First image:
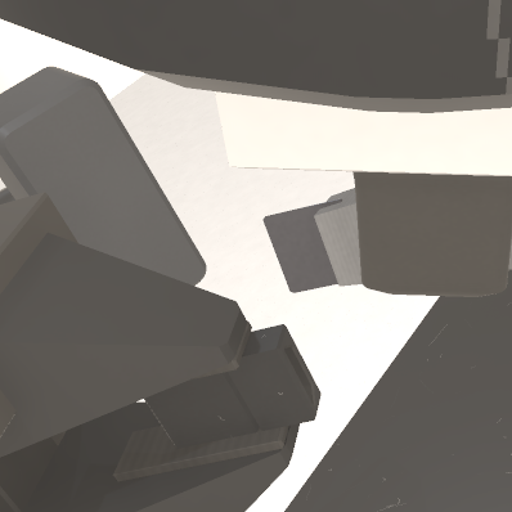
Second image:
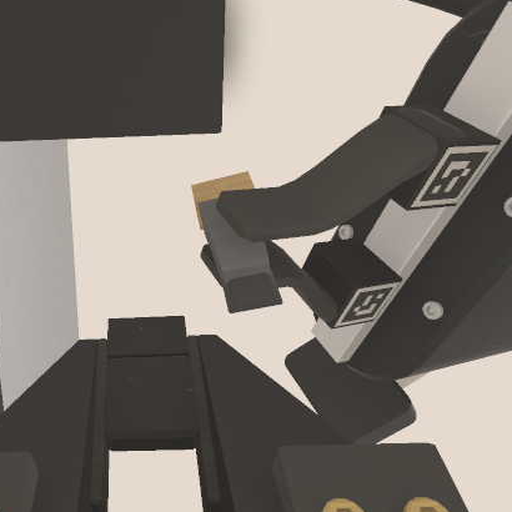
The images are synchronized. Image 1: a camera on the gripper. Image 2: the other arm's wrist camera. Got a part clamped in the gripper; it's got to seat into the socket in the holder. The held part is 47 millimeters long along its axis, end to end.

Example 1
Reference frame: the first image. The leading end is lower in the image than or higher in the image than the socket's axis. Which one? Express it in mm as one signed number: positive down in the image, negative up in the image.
-16.7

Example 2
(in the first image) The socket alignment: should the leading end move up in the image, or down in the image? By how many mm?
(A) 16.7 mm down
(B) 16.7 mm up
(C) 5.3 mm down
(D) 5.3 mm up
A

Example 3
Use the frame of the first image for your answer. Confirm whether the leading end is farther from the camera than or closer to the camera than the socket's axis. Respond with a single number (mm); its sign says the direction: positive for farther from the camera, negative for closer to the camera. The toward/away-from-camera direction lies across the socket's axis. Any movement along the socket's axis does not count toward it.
-15.3

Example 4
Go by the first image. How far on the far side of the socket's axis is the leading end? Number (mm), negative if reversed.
-15.3

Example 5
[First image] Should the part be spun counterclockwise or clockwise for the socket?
Counterclockwise

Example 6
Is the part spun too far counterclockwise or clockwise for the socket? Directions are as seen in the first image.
Clockwise

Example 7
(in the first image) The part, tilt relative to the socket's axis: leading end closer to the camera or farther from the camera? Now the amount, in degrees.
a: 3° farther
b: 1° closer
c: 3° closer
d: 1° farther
a

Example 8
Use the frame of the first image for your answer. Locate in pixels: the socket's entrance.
(301, 372)

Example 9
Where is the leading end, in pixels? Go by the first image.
(279, 252)

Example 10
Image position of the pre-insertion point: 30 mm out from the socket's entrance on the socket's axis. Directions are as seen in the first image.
(498, 328)

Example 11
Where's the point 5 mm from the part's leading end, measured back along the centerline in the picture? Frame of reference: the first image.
(314, 245)

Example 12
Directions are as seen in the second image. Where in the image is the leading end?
(255, 305)

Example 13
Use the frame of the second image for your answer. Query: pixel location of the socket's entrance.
(146, 325)

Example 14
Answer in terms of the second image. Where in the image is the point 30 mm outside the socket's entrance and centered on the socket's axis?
(141, 228)

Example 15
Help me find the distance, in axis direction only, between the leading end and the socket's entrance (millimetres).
6.9

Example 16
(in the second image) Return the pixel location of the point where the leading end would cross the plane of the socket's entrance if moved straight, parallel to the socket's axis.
(262, 331)

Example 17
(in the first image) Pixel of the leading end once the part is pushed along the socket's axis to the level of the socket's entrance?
(231, 264)

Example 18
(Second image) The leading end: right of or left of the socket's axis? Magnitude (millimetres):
21.6 mm right

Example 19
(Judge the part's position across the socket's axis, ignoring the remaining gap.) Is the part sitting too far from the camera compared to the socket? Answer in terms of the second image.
Yes

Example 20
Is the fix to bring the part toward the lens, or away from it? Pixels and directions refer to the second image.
Toward the lens, 6.7 mm.
